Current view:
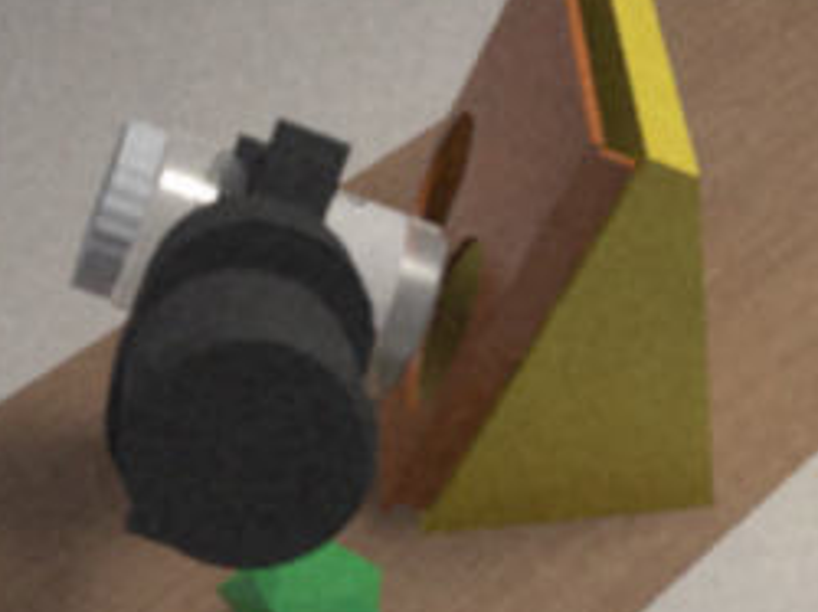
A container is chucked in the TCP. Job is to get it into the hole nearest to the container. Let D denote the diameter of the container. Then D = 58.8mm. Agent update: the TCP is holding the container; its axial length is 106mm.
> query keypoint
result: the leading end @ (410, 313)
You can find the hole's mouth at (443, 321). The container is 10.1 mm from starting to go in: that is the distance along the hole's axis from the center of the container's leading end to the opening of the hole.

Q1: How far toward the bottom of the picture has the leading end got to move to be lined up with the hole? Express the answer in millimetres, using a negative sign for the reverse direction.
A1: -1.1

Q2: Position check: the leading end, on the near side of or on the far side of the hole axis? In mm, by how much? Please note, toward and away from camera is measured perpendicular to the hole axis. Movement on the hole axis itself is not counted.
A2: Unclear from this view: probably between 10.0 mm to the near side and 8.0 mm to the far side. I'd look again from closer, or from another side.

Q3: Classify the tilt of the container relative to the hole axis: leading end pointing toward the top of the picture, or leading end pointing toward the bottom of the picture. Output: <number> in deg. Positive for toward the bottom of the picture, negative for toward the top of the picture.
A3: 0
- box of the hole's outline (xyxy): [406, 234, 482, 409]
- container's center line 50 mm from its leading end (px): (267, 262)
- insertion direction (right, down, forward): [0.93, 0.32, 0.19]
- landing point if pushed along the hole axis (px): (438, 323)
